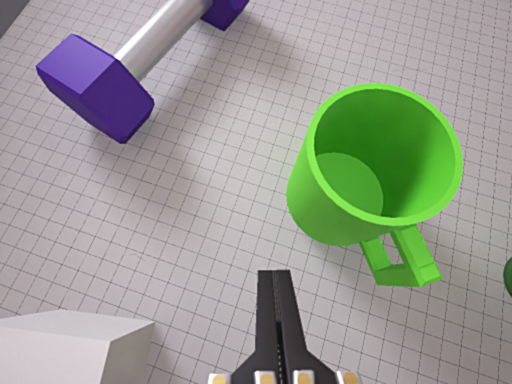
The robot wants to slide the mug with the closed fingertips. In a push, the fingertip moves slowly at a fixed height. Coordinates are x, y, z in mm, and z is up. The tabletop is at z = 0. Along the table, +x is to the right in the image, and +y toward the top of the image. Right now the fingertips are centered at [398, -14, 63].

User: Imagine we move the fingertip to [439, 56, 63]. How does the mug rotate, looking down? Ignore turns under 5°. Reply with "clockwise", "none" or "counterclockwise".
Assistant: clockwise
